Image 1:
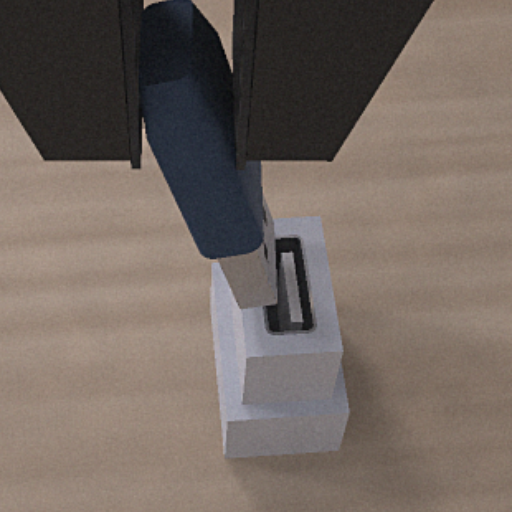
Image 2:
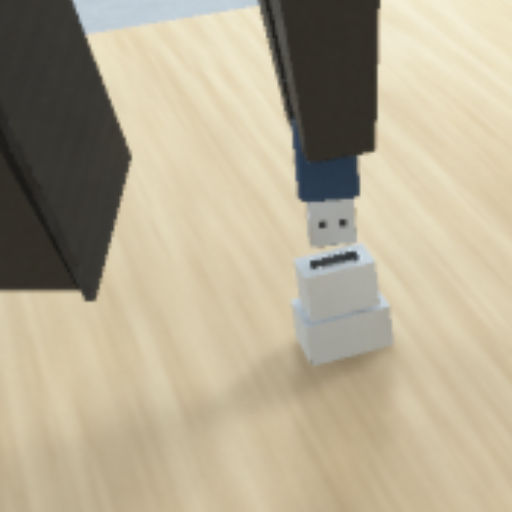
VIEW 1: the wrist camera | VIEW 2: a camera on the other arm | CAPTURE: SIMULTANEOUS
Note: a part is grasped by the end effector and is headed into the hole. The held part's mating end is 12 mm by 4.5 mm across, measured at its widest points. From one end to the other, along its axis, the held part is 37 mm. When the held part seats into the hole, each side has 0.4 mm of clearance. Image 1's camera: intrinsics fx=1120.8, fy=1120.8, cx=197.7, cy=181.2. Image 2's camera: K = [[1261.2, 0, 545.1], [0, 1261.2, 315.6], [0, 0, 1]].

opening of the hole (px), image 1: (285,283)
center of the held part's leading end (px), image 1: (257,265)
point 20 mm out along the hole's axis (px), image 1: (298,186)
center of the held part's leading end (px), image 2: (333,244)
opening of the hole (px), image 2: (334,260)
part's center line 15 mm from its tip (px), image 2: (328,186)
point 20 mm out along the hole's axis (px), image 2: (325,190)
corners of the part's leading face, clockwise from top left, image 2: (308,244), (354,240), (357,243), (311,248)
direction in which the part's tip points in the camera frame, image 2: [0.04, 0.96, 0.26]
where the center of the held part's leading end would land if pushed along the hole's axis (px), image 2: (334,253)
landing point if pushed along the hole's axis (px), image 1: (256,278)

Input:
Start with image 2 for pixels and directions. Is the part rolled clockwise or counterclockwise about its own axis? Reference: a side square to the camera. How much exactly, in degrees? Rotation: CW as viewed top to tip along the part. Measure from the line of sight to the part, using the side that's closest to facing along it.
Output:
Can't tell exactly from this view: probably between 12 degrees clockwise and 18 degrees counterclockwise. I'd look again from closer, or from another side.

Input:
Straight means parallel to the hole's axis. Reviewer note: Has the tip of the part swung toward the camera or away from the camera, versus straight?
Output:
The tip has swung 17° toward the camera.

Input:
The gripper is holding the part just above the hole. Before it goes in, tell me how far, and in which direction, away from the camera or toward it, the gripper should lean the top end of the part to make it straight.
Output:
17 degrees, toward the camera

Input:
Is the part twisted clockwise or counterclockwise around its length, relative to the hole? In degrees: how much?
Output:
4 degrees clockwise

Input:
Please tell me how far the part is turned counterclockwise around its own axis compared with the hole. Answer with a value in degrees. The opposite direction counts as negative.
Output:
-4

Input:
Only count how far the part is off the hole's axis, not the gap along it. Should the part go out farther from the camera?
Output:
No

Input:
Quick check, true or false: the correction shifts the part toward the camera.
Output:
True

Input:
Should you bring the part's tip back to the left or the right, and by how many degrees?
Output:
The right, 3°

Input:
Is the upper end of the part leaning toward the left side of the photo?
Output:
No
